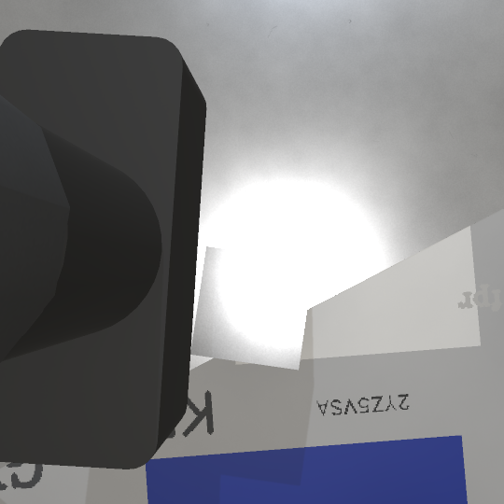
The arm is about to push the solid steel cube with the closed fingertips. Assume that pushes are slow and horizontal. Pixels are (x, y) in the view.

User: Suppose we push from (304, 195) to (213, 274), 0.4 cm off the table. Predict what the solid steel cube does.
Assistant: It slides, and turns counterclockwise by about 35° (seen from above).
